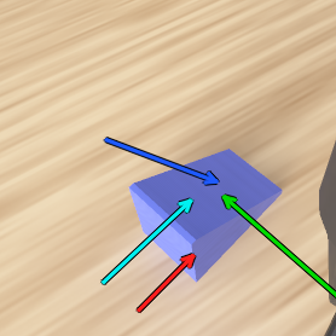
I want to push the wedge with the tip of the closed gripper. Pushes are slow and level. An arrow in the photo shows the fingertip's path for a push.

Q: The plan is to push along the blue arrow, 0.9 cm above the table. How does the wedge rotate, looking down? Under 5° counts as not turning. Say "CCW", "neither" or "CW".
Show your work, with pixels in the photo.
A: The push goes from (106, 139) to (216, 181).
In the photo, it goes mostly right.
The center of mass is at (200, 209). Projected to the push's height, it's at (201, 213).
The push's line passes above the center of mass.
Pushing right, above the center of mass, turns it clockwise.
Answer: CW
